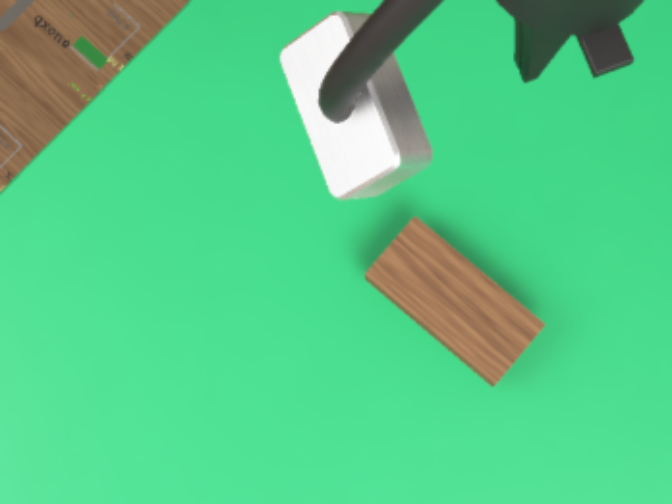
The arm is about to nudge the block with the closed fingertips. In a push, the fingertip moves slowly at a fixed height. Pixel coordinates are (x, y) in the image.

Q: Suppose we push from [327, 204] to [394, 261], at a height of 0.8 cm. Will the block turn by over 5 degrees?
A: No
